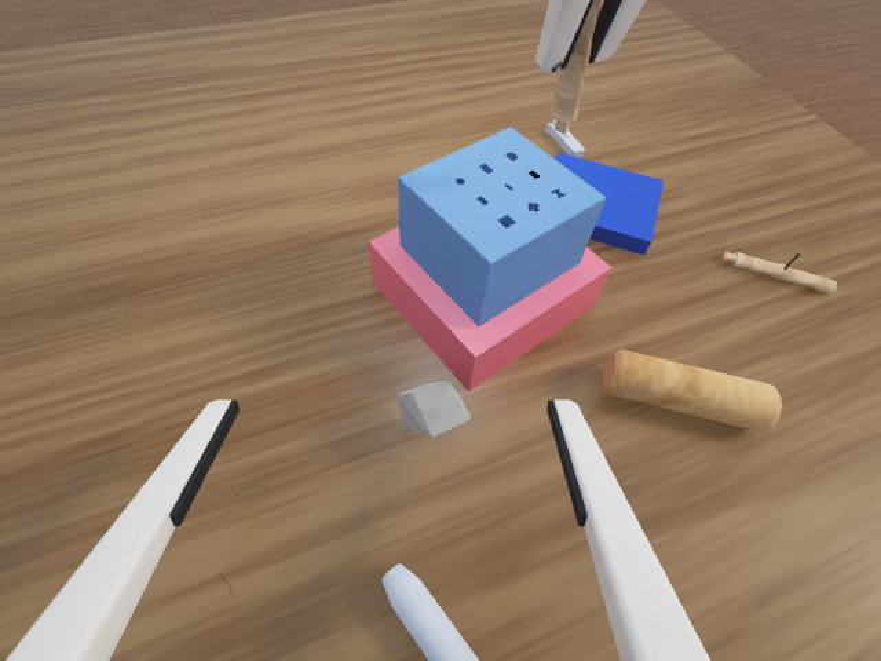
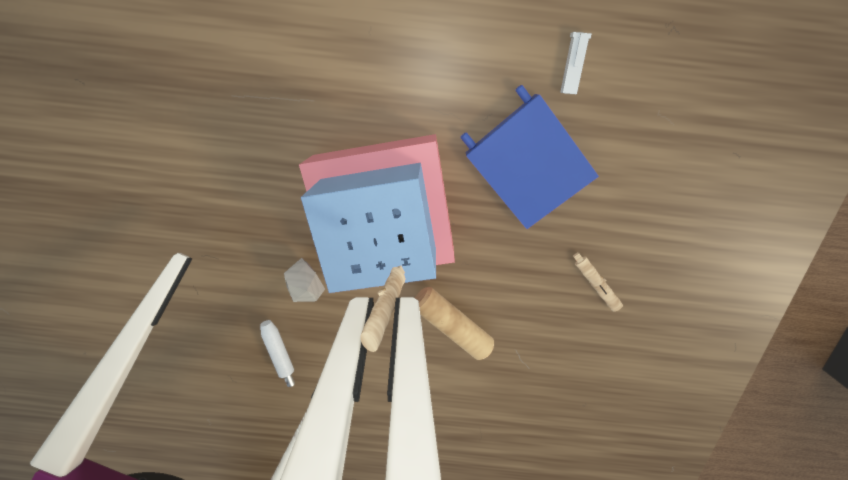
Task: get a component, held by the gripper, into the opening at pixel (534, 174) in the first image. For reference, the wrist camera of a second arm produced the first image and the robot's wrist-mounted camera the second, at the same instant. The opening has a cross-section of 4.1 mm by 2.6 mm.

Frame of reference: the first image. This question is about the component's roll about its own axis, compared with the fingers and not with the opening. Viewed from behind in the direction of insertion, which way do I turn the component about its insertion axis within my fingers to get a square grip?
Clockwise
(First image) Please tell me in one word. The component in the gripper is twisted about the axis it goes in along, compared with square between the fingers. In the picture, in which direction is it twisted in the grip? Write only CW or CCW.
CCW
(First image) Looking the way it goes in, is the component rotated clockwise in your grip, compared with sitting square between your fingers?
No
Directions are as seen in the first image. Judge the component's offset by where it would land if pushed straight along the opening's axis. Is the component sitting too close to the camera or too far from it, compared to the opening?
Too close
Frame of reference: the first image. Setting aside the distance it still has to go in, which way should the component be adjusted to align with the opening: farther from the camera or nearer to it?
Farther
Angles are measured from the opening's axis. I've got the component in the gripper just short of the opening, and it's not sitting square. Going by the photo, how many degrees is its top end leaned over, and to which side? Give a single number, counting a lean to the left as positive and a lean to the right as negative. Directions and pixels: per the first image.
4°
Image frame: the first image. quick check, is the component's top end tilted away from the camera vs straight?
no
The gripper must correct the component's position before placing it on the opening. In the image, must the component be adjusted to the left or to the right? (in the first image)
To the left
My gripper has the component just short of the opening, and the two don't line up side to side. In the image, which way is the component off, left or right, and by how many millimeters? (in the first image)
Right, 4.8 mm
